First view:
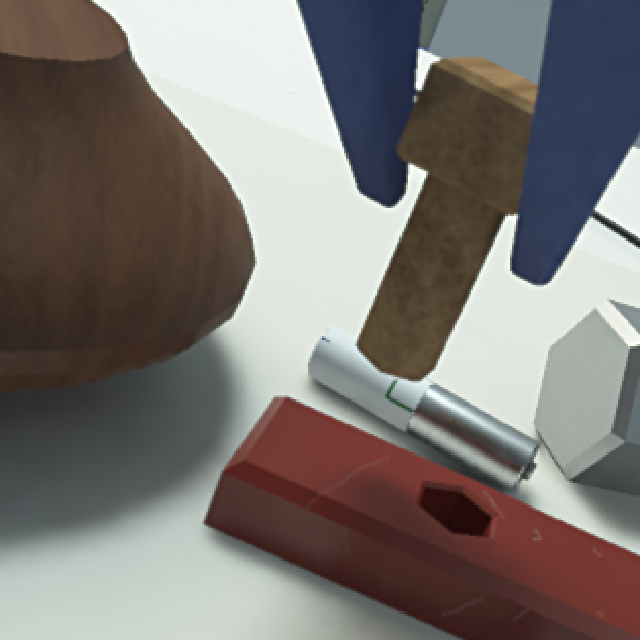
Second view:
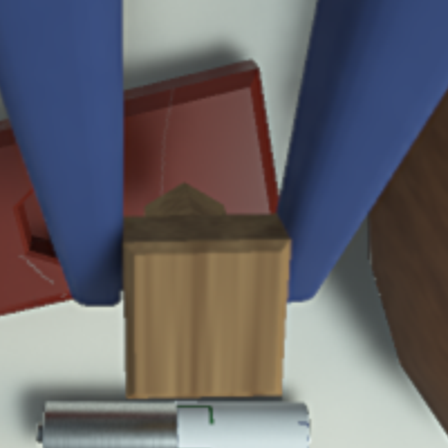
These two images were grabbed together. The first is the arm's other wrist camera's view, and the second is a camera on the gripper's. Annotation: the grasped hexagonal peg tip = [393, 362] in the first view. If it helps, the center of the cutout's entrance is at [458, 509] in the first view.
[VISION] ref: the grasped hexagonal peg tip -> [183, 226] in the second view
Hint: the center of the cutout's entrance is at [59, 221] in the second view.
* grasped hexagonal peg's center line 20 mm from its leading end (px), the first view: [450, 232]
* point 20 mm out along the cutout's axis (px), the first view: [516, 396]
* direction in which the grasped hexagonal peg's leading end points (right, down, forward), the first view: [-0.37, 0.79, 0.48]
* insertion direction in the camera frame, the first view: [-0.37, 0.80, 0.48]
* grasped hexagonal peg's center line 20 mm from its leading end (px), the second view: [193, 269]
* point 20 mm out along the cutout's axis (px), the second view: [55, 260]
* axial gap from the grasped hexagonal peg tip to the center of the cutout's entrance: 16.8 mm
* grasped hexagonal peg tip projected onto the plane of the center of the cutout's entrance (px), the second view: [176, 197]
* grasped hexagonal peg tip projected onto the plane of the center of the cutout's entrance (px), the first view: [350, 458]

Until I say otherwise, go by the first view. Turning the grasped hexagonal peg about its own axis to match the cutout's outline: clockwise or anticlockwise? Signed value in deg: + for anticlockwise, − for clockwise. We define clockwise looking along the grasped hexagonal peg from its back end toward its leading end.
12

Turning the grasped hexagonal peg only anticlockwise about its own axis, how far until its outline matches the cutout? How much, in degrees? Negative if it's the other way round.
12

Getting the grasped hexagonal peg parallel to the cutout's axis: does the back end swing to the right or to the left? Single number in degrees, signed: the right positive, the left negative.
0

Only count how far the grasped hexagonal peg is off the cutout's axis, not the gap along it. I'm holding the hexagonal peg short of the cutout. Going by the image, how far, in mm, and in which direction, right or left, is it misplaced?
17.5 mm, left

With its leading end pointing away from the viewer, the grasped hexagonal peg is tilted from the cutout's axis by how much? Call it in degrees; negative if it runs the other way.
0
